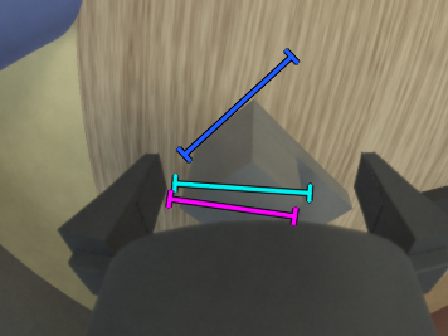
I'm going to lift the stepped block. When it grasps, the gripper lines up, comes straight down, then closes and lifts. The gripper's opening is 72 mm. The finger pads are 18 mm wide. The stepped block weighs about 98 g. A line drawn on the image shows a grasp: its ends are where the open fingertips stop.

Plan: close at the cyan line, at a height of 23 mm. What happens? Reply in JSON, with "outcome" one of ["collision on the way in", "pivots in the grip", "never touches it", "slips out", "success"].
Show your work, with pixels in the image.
Open fingertips: (175, 183) and (309, 193)
Way in: clear.
The fingers overlap it by 28 mm from their tips.
They meet a corner or a slope.
That's too steep for friction to hold.
Answer: {"outcome": "slips out"}
